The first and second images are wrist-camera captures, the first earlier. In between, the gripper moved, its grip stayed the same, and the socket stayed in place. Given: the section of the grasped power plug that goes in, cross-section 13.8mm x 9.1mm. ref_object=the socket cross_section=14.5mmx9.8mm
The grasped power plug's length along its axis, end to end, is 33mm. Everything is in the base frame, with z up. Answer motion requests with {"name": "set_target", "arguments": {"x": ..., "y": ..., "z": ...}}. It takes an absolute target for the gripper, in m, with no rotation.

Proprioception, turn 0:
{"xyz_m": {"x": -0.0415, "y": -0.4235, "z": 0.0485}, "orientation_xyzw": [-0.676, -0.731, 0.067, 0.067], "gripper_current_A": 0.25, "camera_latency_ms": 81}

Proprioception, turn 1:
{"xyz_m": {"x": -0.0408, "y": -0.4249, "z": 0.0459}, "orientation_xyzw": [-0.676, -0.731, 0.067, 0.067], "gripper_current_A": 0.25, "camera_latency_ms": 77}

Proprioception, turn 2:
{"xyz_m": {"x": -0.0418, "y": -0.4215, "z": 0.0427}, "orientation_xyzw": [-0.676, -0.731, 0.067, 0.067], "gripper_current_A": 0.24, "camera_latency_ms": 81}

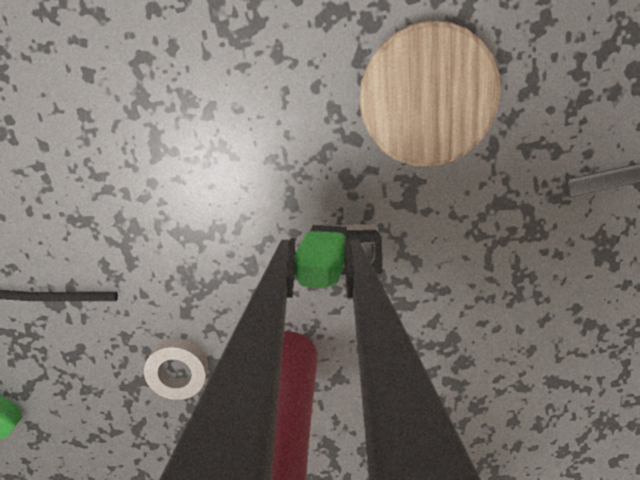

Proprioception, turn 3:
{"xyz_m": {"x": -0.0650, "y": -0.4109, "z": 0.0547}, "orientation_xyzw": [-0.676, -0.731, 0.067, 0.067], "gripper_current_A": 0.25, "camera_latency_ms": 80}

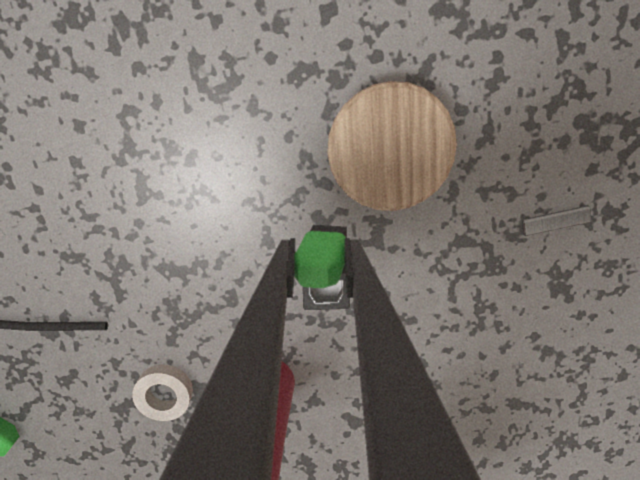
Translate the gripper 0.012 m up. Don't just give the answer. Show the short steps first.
Now at {"x": -0.0650, "y": -0.4109, "z": 0.0547}
Move by {"x": 0.0000, "y": 0.0000, "z": 0.0120}
x: -0.0650 + 0.0000 = -0.0650
y: -0.4109 + 0.0000 = -0.4109
z: 0.0547 + 0.0120 = 0.0667
Answer: {"name": "set_target", "arguments": {"x": -0.0650, "y": -0.4109, "z": 0.0667}}
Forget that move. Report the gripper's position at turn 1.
{"x": -0.0408, "y": -0.4249, "z": 0.0459}
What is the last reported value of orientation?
[-0.676, -0.731, 0.067, 0.067]
